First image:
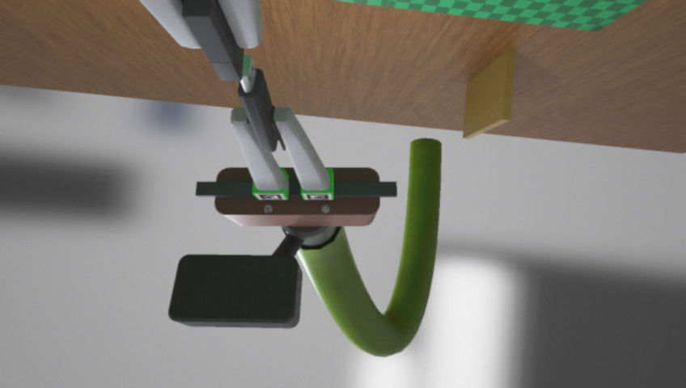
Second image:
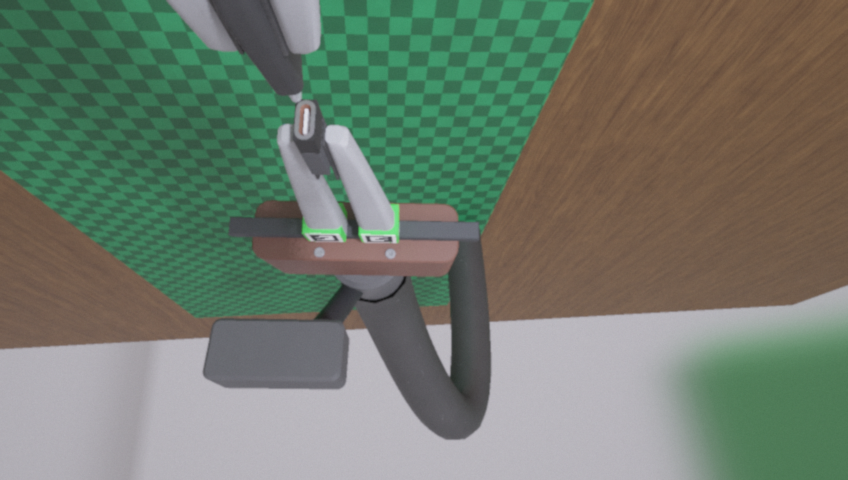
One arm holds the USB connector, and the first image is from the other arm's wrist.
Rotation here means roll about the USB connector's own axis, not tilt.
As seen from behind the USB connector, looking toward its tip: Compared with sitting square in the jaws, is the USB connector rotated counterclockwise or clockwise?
Counterclockwise
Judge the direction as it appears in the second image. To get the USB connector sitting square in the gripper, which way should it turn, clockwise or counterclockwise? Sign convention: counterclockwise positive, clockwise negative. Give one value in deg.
-5.7
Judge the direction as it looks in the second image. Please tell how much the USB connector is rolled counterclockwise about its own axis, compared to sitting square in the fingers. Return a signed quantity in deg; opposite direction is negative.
+5.7
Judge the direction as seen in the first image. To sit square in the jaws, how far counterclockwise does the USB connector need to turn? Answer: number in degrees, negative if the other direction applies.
+5.7
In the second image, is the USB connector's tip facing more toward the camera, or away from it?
Away
